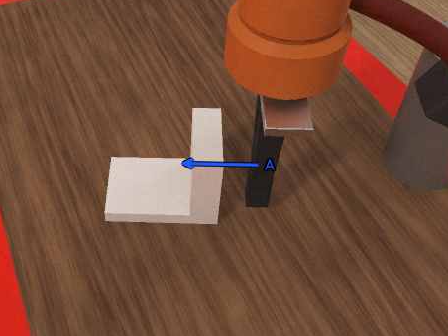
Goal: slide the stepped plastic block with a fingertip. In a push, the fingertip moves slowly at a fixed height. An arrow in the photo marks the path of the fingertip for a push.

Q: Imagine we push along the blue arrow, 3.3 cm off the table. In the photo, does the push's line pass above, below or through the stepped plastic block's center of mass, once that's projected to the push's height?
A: Through it

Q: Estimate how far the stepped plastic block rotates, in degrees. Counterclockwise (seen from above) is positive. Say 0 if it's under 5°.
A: 0
